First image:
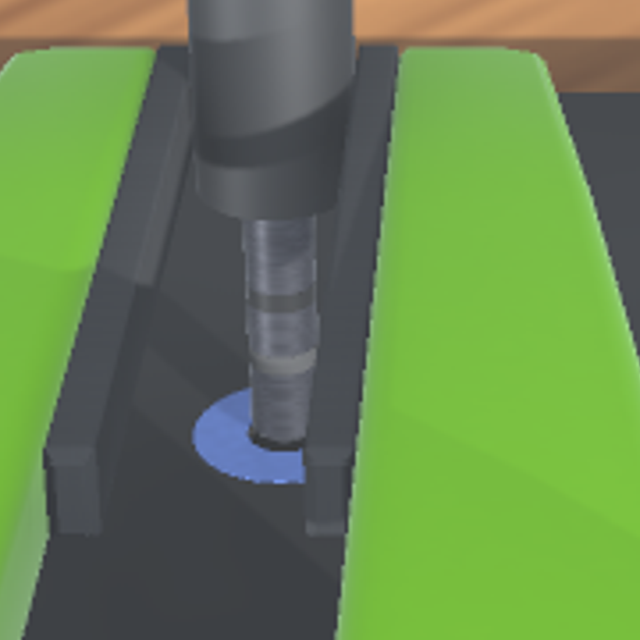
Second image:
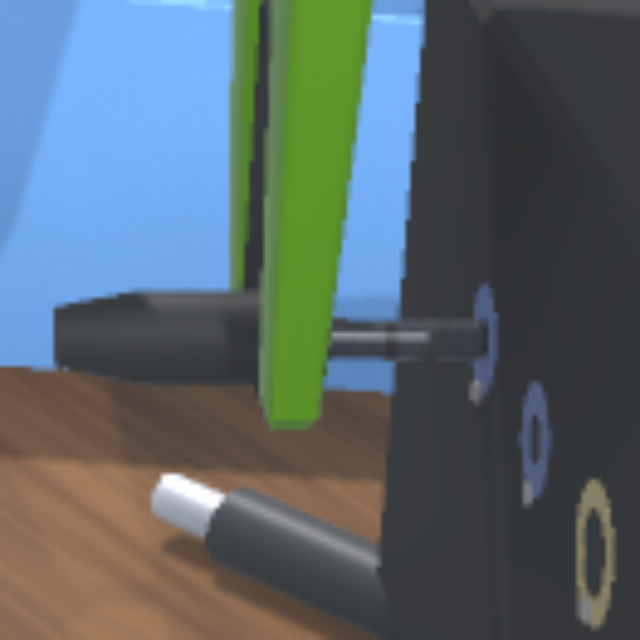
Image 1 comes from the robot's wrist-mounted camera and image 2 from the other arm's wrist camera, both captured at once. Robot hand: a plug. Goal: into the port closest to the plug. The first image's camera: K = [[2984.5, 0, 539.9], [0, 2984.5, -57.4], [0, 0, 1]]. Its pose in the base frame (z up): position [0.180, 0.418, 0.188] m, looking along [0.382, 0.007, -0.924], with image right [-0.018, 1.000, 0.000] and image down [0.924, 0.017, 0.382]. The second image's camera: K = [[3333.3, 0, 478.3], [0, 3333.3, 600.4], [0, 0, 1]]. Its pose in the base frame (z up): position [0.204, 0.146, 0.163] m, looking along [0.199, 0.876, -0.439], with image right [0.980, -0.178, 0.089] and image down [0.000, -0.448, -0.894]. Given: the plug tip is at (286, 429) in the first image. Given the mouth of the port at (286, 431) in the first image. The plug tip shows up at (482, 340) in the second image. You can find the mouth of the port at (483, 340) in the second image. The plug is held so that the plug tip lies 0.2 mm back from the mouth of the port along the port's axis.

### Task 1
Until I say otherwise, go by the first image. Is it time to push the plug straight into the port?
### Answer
Yes. It's lined up and straight, so slide it straight in.
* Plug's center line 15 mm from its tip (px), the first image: (276, 164)
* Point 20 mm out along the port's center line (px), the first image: (273, 75)
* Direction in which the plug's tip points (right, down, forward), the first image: [0.00, 0.92, 0.38]
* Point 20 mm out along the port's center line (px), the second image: (253, 338)
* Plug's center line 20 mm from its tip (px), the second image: (251, 338)
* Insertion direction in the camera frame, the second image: [0.98, -0.01, 0.21]
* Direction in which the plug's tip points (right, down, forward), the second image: [0.98, -0.01, 0.21]
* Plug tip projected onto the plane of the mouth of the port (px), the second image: (483, 340)
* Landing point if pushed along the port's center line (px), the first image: (286, 431)
